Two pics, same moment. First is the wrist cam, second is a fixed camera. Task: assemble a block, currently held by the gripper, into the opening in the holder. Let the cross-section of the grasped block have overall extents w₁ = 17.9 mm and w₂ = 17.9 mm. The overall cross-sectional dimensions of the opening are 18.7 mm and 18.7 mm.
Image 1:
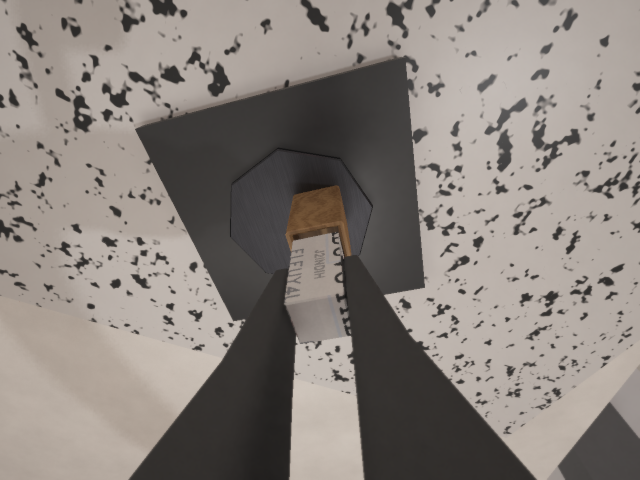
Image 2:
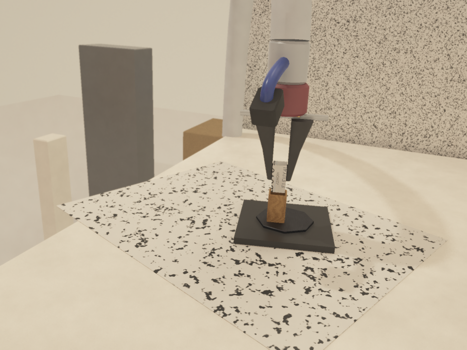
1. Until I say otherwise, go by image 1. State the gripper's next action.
It's lined up and straight, so guide it straight in.
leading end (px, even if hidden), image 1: [320, 254]
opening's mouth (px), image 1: [320, 251]
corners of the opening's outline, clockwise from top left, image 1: [292, 236], [338, 227], [347, 265], [304, 273]
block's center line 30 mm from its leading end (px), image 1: [320, 304]
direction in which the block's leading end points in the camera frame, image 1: [0.00, -0.53, 0.85]
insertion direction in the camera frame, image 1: [0.01, -0.53, 0.85]
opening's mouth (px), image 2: [277, 192]
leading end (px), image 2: [277, 190]
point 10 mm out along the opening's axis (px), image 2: [278, 185]
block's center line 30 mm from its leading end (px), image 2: [279, 168]
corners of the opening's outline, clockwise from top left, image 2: [271, 188], [285, 190], [285, 195], [270, 194]
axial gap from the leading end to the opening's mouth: 3 mm
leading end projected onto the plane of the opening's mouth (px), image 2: [277, 192]
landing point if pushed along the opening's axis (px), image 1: [320, 250]
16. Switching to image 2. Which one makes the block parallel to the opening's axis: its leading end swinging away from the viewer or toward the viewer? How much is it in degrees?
0°
